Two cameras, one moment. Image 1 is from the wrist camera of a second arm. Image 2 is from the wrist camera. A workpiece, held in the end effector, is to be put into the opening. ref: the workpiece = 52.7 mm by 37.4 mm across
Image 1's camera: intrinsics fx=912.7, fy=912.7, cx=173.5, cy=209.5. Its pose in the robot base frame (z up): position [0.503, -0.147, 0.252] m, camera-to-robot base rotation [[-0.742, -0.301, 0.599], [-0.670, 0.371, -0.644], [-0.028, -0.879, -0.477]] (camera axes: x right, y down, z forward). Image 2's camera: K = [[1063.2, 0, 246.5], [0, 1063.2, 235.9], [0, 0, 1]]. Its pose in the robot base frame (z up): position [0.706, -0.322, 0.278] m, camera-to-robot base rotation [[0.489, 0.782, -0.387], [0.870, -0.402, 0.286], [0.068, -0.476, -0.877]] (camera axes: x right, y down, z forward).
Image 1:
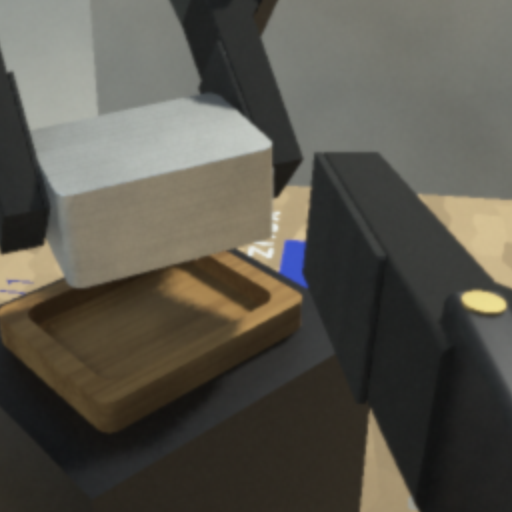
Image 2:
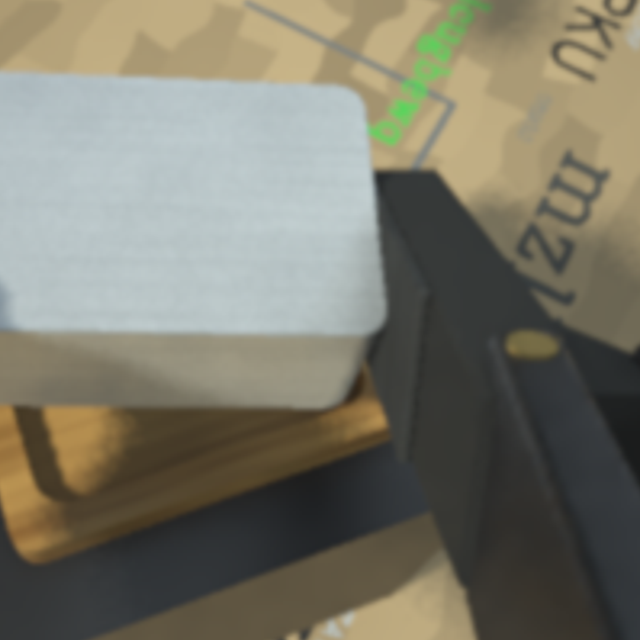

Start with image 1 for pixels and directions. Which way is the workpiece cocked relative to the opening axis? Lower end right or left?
Right

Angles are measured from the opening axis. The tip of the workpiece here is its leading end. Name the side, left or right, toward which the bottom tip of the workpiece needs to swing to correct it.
left

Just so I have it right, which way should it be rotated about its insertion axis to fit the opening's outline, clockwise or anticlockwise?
Anticlockwise

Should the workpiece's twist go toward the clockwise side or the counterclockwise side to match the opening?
counterclockwise

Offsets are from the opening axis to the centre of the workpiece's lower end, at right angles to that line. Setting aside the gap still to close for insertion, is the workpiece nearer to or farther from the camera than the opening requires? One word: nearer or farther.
farther
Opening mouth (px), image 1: [150, 304]
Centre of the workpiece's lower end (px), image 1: [152, 227]
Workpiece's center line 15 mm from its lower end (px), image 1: [147, 175]
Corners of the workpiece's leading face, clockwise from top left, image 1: [34, 217], [219, 173], [278, 237], [71, 292]
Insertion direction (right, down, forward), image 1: [0.03, 0.88, 0.48]
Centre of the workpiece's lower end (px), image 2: [162, 285]
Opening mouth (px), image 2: [173, 339]
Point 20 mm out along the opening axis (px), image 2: [174, 287]
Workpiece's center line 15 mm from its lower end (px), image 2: [167, 235]
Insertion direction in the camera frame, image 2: [-0.07, 0.48, 0.88]
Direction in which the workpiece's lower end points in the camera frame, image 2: [-0.11, 0.49, 0.87]
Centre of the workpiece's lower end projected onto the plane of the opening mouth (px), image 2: [162, 345]
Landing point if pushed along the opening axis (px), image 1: [155, 300]

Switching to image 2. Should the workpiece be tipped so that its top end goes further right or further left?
left

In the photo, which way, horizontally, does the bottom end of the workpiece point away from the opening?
Left
